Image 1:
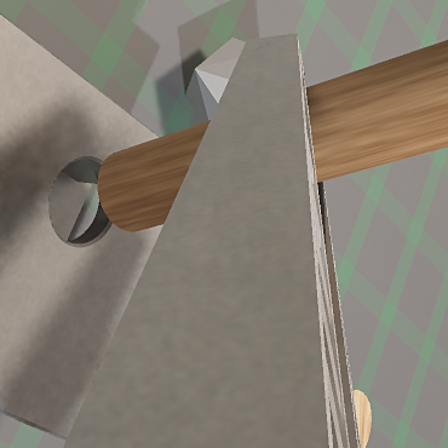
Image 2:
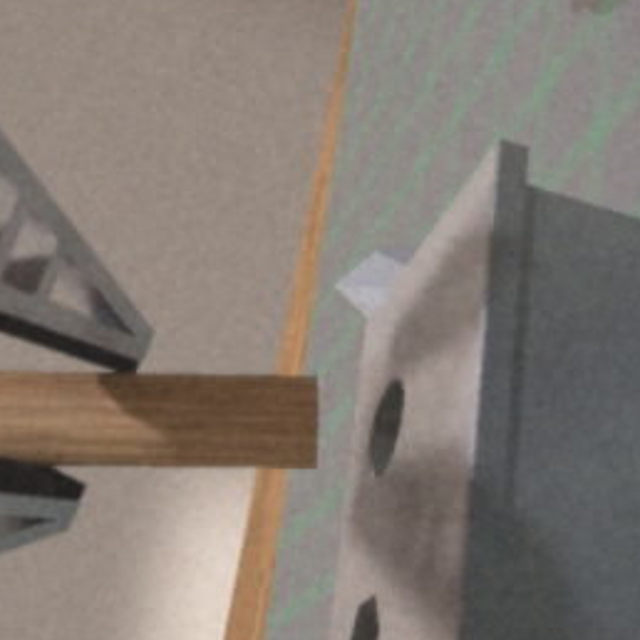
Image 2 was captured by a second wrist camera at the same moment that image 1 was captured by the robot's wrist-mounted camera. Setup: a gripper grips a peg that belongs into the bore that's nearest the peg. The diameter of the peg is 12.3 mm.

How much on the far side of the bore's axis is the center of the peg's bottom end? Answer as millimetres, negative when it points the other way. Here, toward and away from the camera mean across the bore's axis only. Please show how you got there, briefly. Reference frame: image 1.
Image 1: tip at (128, 190), bore at (84, 201)
Image 2: tip at (316, 422), bore at (385, 428)
Let g be the gap along the axis, d the offset away from image 1's camera, and s the offset downward in image 1
s ≈ -2.4 mm
In image 1 it looks 6.2 mm out along the axis: 0.66 g + 0.75 d + 0.01 s = 6.2
In image 2 it looks 9.1 mm out along the axis: 0.96 g + 0.19 d - 0.18 s = 9.1
Solving: g = 8.9 mm, d = 0.4 mm
Final answer: 0.4

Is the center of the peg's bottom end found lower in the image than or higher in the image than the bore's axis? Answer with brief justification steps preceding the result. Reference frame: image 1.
Tip at (128, 190), bore at (84, 201)
Gap along the axis ≈ 8.9 mm
Pushed straight in, it lands at (89, 186)
Its miss has a component of 15.4 px up in the image
Scale that way ≈ 6.56 px/mm
Offset = 15.4 / 6.56 = 2.3 mm
Final answer: higher

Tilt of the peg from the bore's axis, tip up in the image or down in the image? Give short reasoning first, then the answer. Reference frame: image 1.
Tip at (128, 190)
50 mm back along its center line: (405, 106)
If it were straight, that would be at (413, 222)
The difference has a component of 114.3 px up in the image
At about 8.24 px/mm, that's 114.3 / 8.24 = 13.9 mm
Its tail end leans asin(13.9 / 50) = 16° that way, so its tip points down in the image
Final answer: down
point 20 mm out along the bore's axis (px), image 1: (177, 213)
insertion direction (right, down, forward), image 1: [-0.78, 0.02, 0.62]
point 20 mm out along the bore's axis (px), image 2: (239, 393)
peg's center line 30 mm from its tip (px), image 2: (88, 419)
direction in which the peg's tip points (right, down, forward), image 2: [1.00, 0.00, 0.07]
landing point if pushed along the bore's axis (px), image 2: (379, 437)

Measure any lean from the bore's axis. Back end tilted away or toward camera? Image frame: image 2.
away

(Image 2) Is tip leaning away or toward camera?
toward
